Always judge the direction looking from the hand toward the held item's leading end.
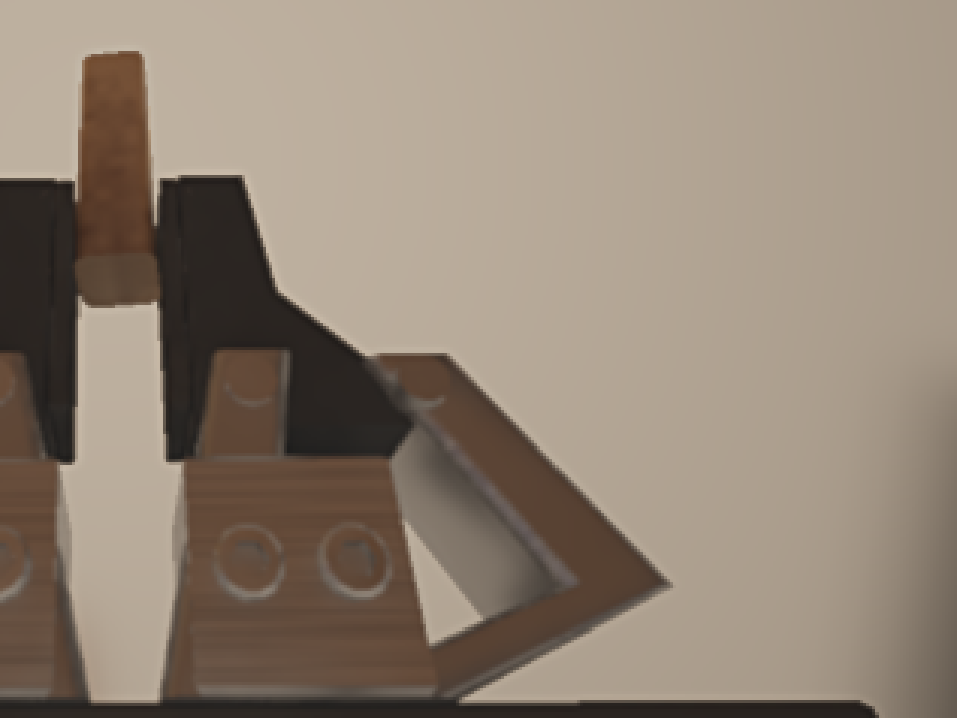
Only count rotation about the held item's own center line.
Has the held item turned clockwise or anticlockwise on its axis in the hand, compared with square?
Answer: Anticlockwise
